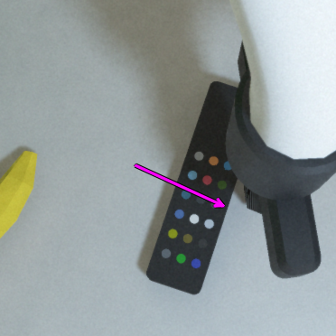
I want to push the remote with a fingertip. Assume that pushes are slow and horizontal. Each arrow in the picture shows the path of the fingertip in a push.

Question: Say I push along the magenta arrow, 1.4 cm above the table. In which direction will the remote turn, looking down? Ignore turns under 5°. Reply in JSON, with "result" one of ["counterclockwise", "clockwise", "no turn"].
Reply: {"result": "counterclockwise"}
